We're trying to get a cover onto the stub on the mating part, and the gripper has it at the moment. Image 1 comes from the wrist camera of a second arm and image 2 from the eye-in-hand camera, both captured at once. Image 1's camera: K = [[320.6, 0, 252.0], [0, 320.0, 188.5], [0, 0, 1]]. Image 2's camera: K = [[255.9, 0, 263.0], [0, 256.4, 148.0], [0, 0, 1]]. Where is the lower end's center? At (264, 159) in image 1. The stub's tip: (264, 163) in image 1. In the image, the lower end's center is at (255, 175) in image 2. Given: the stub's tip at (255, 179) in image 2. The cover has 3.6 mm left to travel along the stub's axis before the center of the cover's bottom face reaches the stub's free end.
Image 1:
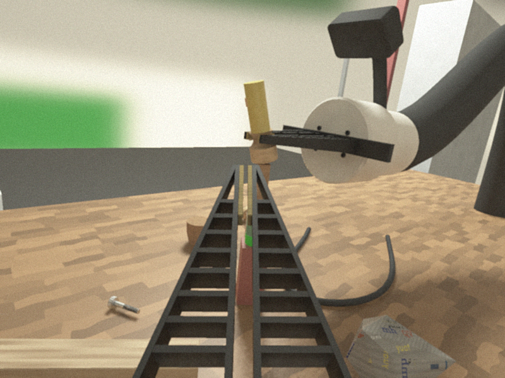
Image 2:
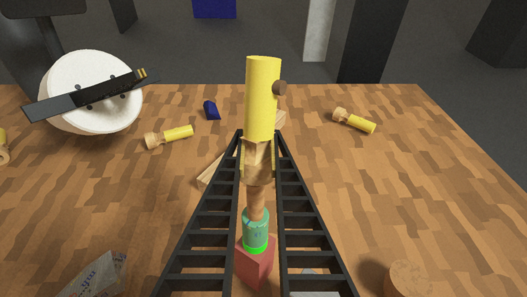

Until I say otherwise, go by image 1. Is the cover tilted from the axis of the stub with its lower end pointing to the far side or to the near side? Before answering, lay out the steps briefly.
If it were straight, the cover would be seen about 80° from end-on
It's seen about 72° from end-on
Its top leans 80 - 72 = 8° to the near side, so its lower end points to the far side
Answer: Far side
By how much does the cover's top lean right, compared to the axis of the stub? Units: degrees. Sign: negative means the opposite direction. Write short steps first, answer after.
Lower end at (264, 159)
50 mm back along its center line: (255, 97)
If it were straight, that would be at (272, 96)
The difference has a component of 15.9 px left
At about 1.3 px/mm, that's 15.9 / 1.3 = 12.2 mm
Its top leans asin(12.2 / 50) = 14° that way, so its lower end points right
Answer: -14
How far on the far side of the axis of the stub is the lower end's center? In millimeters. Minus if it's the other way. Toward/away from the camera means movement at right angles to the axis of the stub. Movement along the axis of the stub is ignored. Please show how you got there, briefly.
Image 1: lower end at (264, 159), stub at (264, 163)
Image 2: lower end at (255, 175), stub at (255, 179)
Let g be the gap along the axis, d the offset away from image 1's camera, and s the offset to the right in image 1
s ≈ -0.1 mm
In image 1 it looks 3.6 mm out along the axis: 0.98 g + 0.18 d = 3.6
In image 2 it looks 0.0 mm across the axis (right is positive): 0.74 d - 0.67 s = 0.0
Solving: g = 3.7 mm, d = -0.1 mm
Answer: -0.1
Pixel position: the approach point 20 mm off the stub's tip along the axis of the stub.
(267, 139)
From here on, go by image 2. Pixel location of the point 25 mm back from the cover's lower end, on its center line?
(258, 133)
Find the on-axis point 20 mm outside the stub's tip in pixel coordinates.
(255, 153)
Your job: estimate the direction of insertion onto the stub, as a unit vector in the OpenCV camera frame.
[-0.03, 0.74, 0.67]
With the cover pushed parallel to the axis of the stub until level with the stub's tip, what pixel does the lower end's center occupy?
(255, 179)
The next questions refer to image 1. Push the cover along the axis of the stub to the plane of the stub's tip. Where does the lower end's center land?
(264, 163)
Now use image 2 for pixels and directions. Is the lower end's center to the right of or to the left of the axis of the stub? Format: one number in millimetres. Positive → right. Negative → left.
0.0
